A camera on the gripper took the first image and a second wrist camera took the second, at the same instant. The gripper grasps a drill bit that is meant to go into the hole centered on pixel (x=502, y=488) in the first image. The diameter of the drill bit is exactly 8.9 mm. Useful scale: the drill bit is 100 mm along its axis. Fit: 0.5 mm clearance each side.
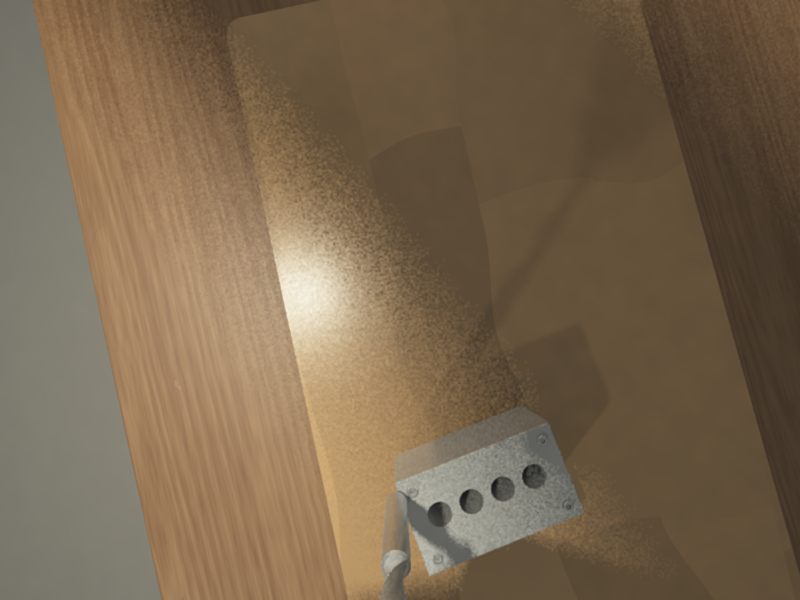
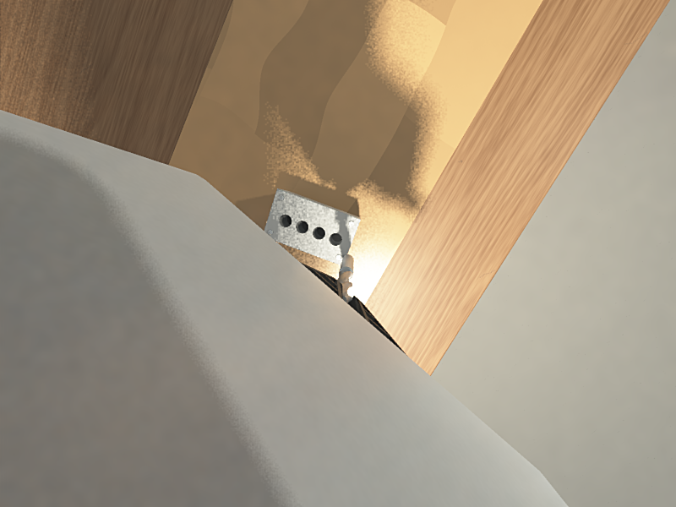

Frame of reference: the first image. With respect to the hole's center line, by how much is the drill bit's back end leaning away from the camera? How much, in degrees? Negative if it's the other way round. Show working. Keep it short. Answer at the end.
Leading end at (396, 502)
50 mm back along its center line: (396, 577)
If it were straight, that would be at (396, 577)
The difference has a component of 0.0 px away from the camera
At about 3.72 px/mm, that's 0.0 / 3.72 = 0.0 mm
Its back end leans asin(0.0 / 50) = 0° that way
Answer: 0

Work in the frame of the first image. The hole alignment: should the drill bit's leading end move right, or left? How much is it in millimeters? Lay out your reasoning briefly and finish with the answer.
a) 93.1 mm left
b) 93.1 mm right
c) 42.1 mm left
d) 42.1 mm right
Leading end at (396, 502), hole at (502, 488)
Gap along the axis ≈ 1.4 mm
Pushed straight in, it lands at (396, 500)
Its miss has a component of 105.3 px left
Scale that way ≈ 2.5 px/mm
Offset = 105.3 / 2.5 = 42.1 mm
Answer: d
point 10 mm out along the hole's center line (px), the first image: (509, 499)
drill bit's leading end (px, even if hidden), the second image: (348, 259)
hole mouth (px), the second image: (302, 227)
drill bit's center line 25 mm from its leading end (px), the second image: (347, 266)
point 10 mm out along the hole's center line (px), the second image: (299, 228)
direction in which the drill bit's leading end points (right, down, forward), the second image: [0.07, -0.17, 0.98]
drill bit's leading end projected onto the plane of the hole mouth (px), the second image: (348, 259)
